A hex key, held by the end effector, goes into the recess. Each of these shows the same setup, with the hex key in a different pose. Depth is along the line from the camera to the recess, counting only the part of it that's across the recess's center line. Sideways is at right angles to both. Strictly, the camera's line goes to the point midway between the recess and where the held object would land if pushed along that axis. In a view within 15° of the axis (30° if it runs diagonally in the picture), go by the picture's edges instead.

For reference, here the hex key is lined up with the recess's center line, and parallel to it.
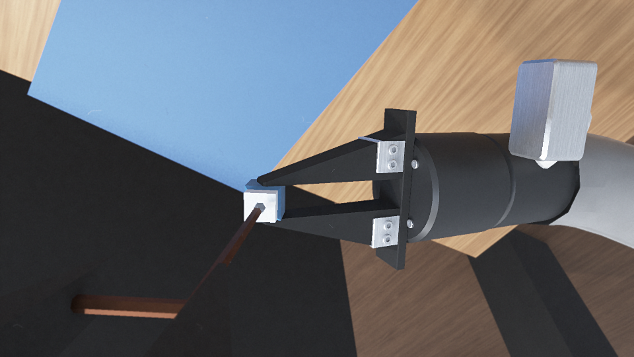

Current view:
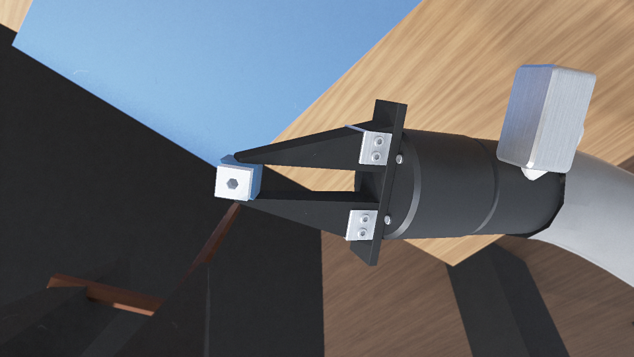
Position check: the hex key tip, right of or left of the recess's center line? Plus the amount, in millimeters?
1.2 mm right

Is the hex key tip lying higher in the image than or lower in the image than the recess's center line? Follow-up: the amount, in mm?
10.6 mm lower
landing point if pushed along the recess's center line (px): (236, 206)

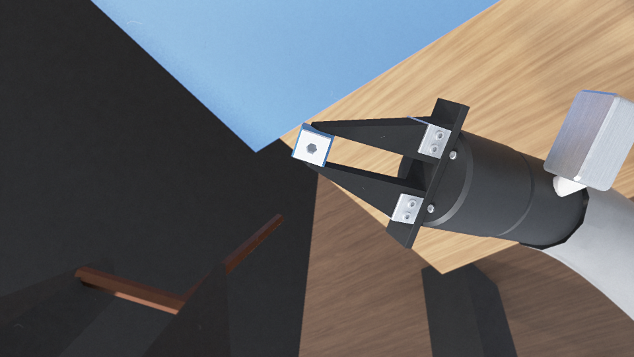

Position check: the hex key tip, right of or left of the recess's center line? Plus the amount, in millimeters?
13.3 mm left

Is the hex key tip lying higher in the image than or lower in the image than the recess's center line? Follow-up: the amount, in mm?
28.6 mm lower
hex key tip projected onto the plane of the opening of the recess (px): (285, 204)

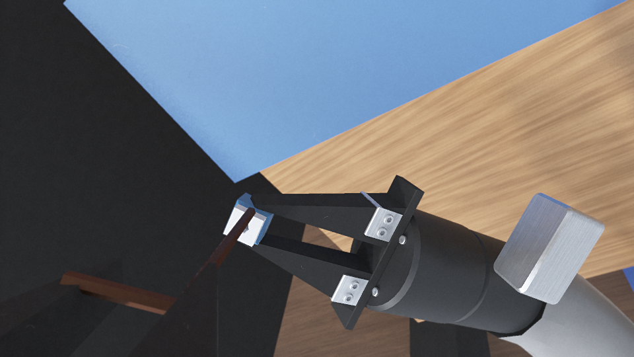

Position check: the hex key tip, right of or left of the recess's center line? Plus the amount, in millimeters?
4.5 mm right

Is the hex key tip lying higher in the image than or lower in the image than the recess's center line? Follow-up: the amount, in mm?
8.3 mm higher
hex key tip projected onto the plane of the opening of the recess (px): (252, 210)

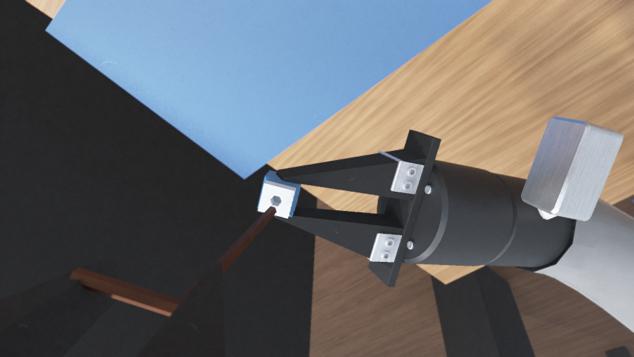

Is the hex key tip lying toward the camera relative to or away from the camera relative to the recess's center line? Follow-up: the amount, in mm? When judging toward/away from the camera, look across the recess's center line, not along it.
1.6 mm away
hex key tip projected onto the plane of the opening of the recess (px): (275, 204)

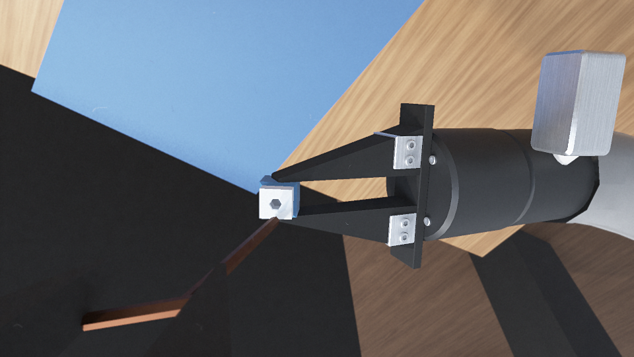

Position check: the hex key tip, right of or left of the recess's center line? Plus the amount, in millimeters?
3.3 mm right

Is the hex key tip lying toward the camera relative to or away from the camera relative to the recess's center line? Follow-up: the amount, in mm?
6.4 mm away
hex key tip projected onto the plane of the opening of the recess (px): (275, 219)

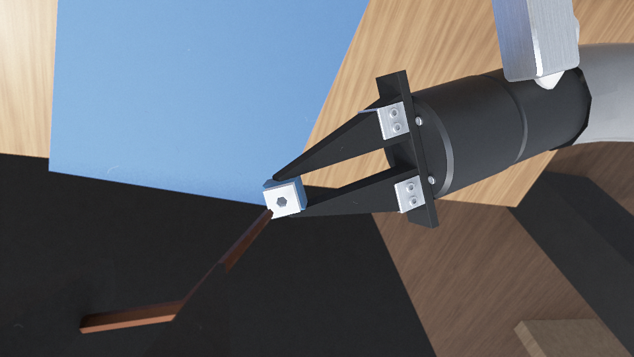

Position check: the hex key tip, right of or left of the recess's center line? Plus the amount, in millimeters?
2.6 mm left

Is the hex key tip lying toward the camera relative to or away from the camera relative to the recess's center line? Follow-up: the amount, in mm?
3.5 mm away
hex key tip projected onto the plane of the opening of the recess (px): (273, 205)

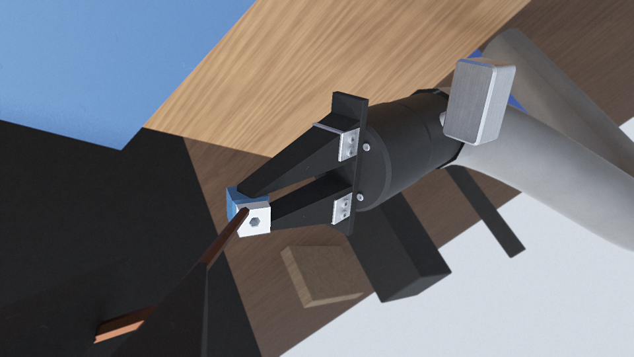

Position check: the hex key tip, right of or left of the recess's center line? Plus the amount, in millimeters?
1.9 mm left

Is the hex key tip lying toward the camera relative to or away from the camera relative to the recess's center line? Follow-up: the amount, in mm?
8.7 mm toward
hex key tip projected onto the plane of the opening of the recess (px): (244, 209)
